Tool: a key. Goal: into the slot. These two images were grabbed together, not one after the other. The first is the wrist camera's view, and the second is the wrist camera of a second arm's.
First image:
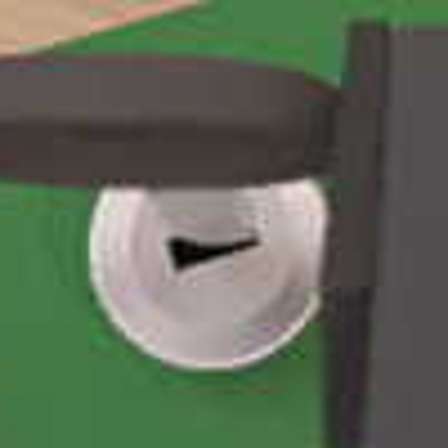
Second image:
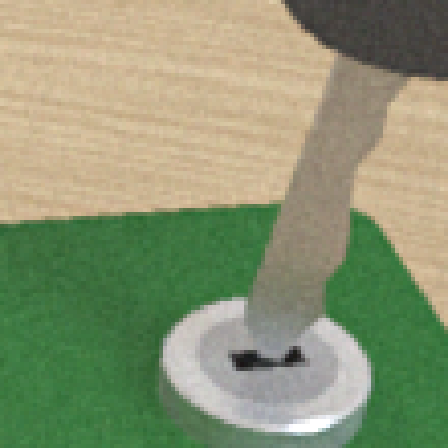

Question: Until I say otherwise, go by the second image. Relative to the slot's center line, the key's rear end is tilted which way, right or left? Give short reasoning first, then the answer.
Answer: Leading end at (269, 350)
30 mm back along its center line: (388, 39)
If it were straight, that would be at (319, 26)
The difference has a component of 70.4 px right
At about 13.7 px/mm, that's 70.4 / 13.7 = 5.1 mm
Its rear end leans asin(5.1 / 30) = 10° that way, so its leading end points left
Answer: right
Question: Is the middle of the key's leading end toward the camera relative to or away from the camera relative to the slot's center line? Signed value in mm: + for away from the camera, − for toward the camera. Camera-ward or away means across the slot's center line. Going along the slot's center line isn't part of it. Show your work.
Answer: Leading end at (269, 350), slot at (268, 358)
Gap along the axis ≈ 1.5 mm
Pushed straight in, it lands at (267, 364)
Its miss has a component of 5.9 px toward the camera
Scale that way ≈ 7.22 px/mm
Offset = 5.9 / 7.22 = 0.8 mm
Answer: -0.8
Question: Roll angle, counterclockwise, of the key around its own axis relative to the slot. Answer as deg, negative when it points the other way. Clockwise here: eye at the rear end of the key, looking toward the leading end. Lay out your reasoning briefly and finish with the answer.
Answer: Across its leading end, its midline runs from (259, 348) to (280, 353)
Matched to the slot, that would run from (259, 350) to (280, 351)
So it's rolled about 19° clockwise
Answer: -19
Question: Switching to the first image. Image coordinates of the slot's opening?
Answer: (213, 242)
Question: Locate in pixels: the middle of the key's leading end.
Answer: (215, 228)
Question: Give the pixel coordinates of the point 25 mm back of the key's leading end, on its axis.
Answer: (168, 172)
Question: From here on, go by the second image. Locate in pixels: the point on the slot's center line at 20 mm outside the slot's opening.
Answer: (300, 155)
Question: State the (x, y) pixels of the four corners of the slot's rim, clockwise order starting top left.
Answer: (227, 353), (299, 346), (308, 364), (235, 371)
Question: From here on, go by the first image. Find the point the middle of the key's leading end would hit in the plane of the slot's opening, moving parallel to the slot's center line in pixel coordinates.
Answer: (214, 231)
